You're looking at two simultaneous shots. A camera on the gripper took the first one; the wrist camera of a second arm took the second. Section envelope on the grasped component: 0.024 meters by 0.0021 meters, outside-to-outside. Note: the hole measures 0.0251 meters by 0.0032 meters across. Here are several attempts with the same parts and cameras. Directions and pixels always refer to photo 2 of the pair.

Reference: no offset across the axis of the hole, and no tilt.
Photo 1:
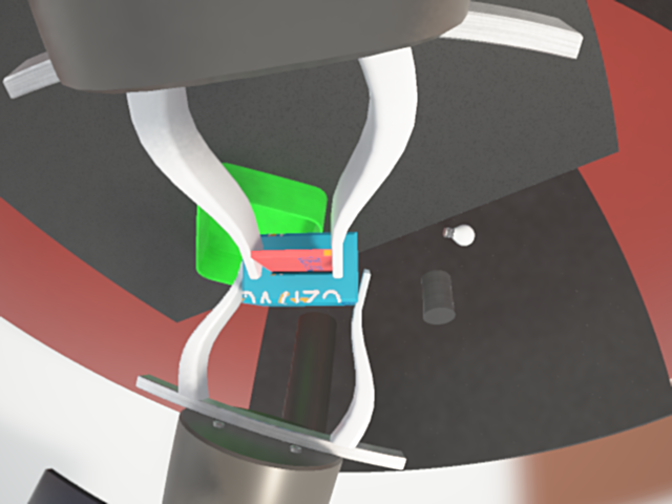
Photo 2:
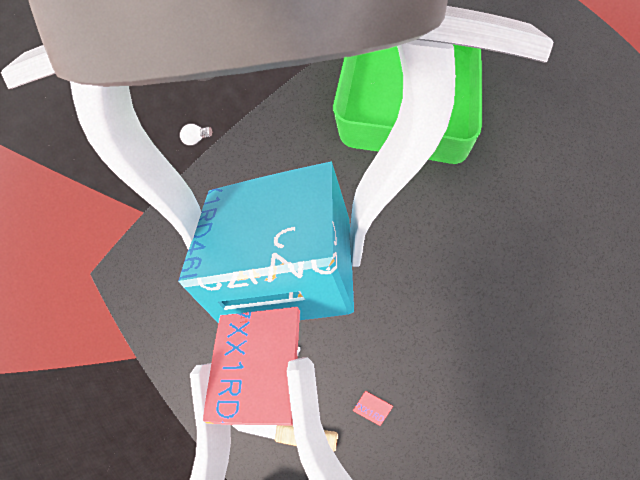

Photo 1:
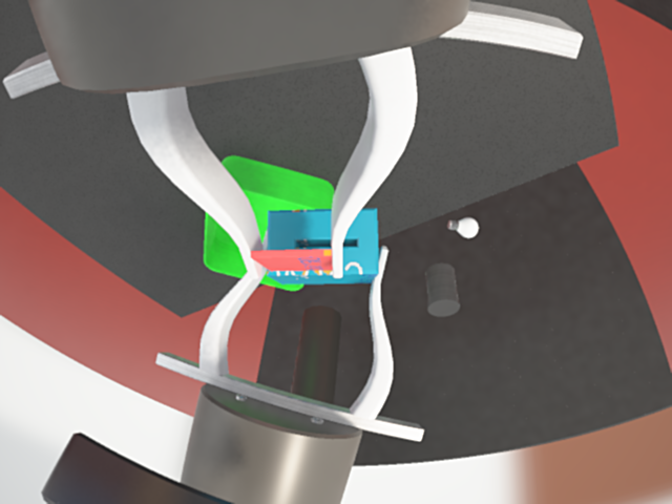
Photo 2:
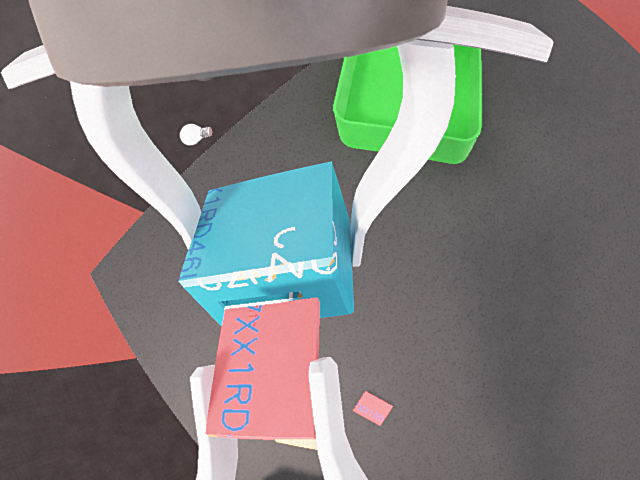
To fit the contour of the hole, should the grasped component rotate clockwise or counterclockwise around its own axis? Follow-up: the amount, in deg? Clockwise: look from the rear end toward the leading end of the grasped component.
0°

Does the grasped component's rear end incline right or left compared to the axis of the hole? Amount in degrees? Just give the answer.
0°

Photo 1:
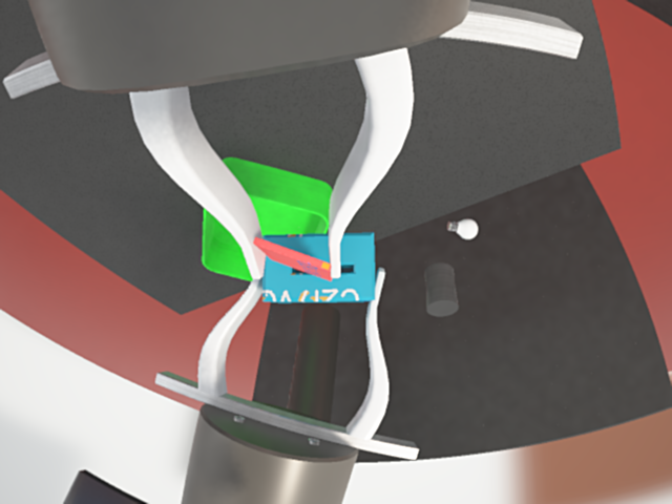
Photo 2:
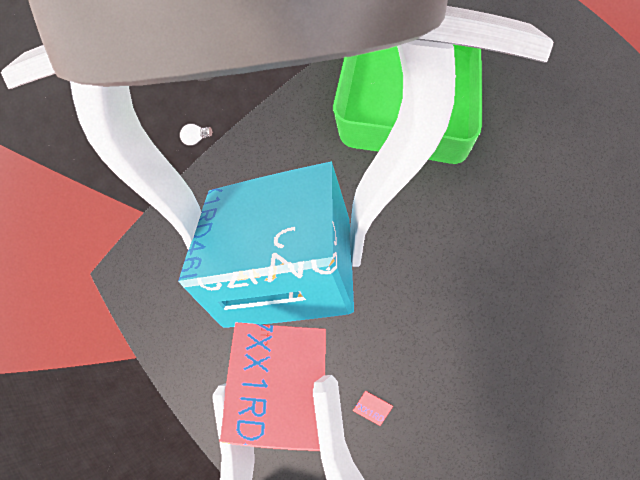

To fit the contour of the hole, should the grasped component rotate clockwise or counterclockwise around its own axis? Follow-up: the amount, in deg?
Counterclockwise, 21°

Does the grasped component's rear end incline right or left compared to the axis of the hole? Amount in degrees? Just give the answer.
0°

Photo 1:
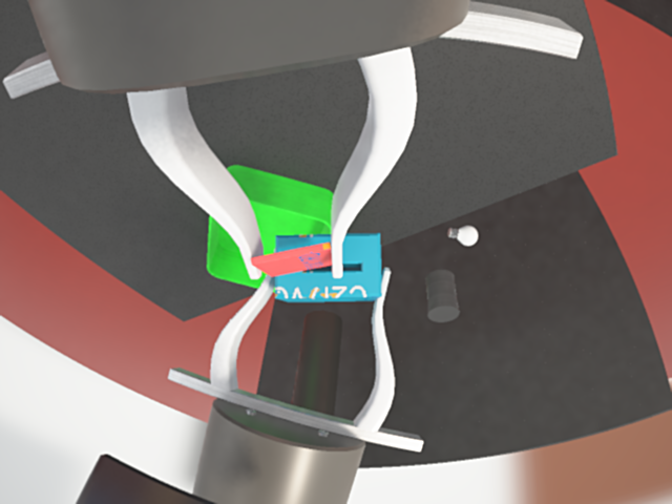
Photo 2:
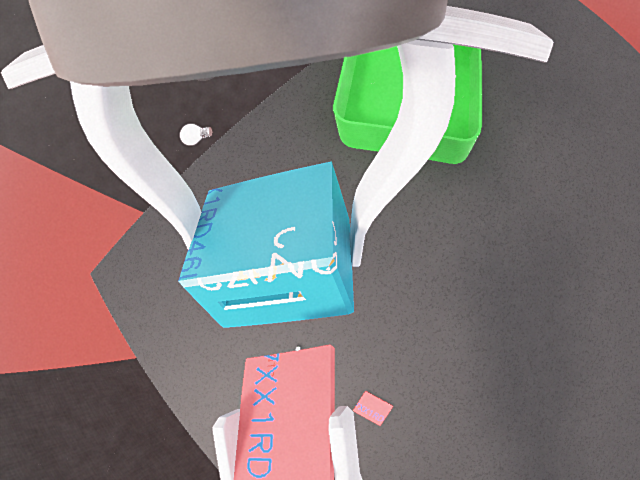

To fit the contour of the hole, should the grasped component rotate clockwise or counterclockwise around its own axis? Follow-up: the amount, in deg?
Clockwise, 10°

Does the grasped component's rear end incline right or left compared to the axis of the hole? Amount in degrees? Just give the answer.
0°
